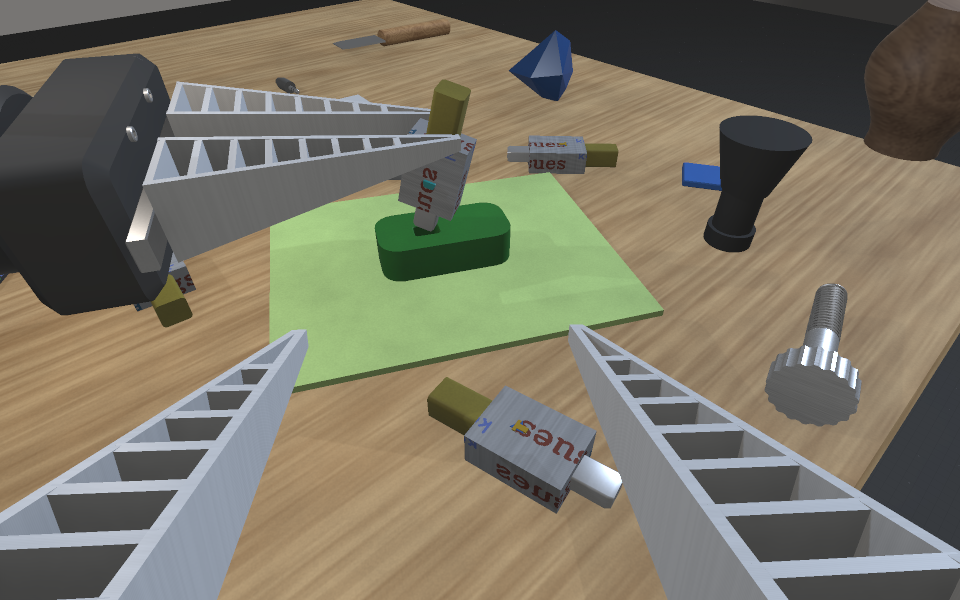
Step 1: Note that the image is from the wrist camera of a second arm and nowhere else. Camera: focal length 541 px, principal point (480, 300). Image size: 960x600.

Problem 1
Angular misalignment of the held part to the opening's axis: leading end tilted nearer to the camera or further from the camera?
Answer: Further
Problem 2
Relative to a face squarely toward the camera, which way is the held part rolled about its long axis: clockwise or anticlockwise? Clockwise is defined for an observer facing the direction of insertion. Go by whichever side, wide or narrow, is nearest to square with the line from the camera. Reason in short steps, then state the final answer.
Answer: Across its leading end, its midline runs from (416, 221) to (433, 228)
Square to the camera, that would run from (416, 223) to (433, 227)
So it's rolled about 13° clockwise
Answer: Clockwise
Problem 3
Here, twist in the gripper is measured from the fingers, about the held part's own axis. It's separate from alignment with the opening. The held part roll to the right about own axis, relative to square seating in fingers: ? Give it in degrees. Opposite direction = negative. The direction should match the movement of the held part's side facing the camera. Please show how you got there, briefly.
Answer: Across its leading end, its midline runs from (416, 221) to (433, 228)
Square in the fingers, that would run from (416, 225) to (433, 225)
So it's rolled about 31° to the left
Answer: -31
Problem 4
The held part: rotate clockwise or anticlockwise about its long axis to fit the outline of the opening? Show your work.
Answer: Across its leading end, its midline runs from (416, 221) to (433, 228)
Matched to the opening, that would run from (416, 225) to (433, 225)
So it's rolled about 32° clockwise
Answer: Anticlockwise
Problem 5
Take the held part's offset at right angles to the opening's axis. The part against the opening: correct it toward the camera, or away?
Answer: toward the camera
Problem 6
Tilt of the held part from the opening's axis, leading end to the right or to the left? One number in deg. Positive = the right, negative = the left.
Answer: -12
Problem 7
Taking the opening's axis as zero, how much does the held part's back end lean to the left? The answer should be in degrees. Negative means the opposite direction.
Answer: -12
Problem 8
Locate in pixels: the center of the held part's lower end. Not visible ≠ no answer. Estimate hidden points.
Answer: (424, 225)
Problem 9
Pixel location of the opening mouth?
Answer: (426, 229)
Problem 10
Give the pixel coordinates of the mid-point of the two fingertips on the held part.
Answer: (452, 130)
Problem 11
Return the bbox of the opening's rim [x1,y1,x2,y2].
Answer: [412, 223, 440, 236]
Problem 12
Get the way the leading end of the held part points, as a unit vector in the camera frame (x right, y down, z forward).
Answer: [-0.23, 0.65, 0.72]
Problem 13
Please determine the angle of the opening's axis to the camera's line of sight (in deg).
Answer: 57 degrees
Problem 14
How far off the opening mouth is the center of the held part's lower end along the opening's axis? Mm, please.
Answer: 1.4 mm
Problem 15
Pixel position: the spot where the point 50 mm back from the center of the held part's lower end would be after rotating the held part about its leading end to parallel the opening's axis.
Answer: (417, 124)
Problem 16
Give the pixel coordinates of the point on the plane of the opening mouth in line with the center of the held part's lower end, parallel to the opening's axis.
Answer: (425, 227)
